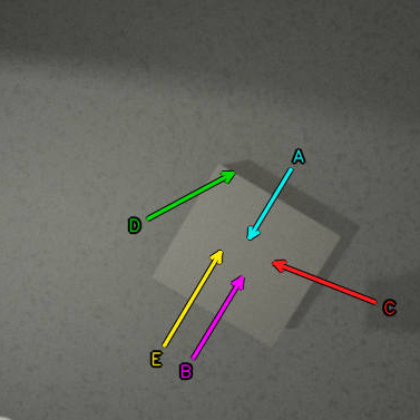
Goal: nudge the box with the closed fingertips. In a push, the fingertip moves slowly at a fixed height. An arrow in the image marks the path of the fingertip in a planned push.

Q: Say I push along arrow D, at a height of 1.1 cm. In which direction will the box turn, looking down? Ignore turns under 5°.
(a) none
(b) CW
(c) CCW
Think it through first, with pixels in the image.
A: The push goes from [148, 218] to [232, 173].
In the image, it goes mostly right.
The center of mass is at [243, 252].
The push's line passes above the center of mass.
Pushing right, above the center of mass, turns it clockwise.
Answer: b
